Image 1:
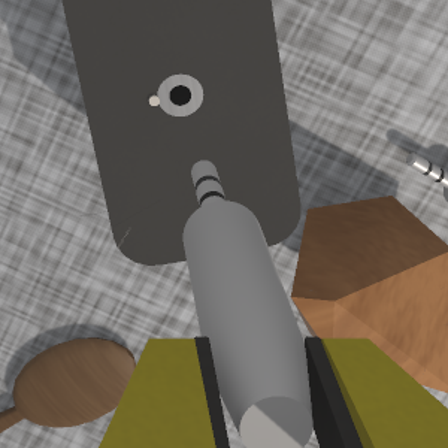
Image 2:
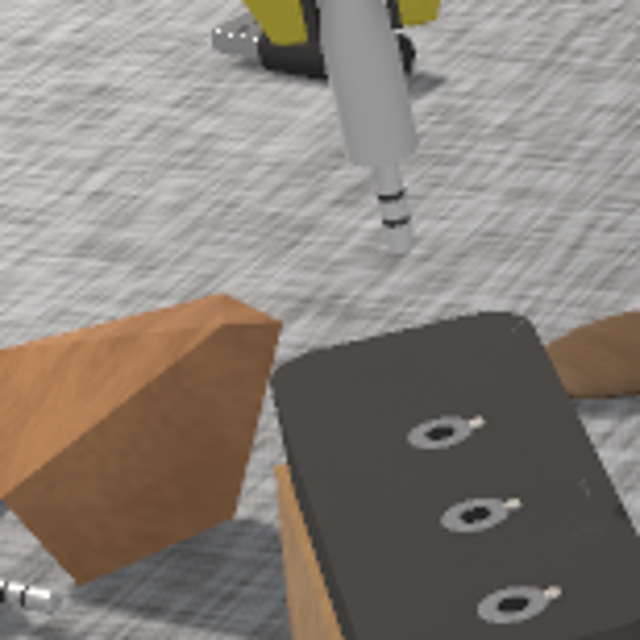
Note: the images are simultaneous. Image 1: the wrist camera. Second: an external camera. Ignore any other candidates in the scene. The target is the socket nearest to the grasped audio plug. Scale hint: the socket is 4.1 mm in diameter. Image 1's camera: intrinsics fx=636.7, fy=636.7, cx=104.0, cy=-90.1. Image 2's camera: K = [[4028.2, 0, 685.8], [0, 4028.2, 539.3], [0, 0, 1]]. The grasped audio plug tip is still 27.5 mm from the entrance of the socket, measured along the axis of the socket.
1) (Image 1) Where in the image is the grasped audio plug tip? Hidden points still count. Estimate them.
(203, 169)

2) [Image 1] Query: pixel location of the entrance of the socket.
(180, 95)

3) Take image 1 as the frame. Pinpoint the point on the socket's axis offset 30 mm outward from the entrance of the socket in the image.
(206, 203)

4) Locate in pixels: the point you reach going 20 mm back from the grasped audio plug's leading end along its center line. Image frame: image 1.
(232, 273)

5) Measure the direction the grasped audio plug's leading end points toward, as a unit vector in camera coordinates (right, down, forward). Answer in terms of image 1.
[-0.01, -0.16, 0.99]

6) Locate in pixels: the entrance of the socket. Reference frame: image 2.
(440, 433)

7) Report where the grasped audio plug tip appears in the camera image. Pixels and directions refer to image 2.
(402, 251)

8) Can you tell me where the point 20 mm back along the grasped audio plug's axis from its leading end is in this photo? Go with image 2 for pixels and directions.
(372, 107)

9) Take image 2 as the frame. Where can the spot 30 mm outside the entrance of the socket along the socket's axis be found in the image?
(398, 222)

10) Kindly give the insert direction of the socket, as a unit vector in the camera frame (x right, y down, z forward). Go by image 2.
[0.15, 0.87, 0.46]

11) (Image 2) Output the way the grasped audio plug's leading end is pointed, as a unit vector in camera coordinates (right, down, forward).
[0.15, 0.85, 0.50]

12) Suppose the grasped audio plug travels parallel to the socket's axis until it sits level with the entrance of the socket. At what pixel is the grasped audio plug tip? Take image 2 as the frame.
(441, 444)

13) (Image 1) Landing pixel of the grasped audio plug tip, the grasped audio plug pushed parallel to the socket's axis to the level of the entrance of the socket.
(180, 78)

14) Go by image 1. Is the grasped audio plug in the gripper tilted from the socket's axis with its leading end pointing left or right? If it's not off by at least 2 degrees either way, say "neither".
neither

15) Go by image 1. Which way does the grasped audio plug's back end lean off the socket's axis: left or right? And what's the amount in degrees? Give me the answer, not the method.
1 degree right

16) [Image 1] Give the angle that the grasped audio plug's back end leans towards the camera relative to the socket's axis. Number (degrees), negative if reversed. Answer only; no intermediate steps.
3

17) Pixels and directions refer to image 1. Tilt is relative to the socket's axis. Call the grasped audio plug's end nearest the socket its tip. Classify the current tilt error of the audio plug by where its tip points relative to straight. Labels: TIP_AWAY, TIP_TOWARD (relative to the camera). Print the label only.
TIP_AWAY

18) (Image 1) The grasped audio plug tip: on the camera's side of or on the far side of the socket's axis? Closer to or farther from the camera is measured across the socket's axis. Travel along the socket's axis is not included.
Camera's side

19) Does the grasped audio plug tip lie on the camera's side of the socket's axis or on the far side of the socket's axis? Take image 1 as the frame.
Camera's side

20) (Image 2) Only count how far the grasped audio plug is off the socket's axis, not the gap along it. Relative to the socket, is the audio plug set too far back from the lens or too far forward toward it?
Too far forward toward the lens, 3.4 mm.
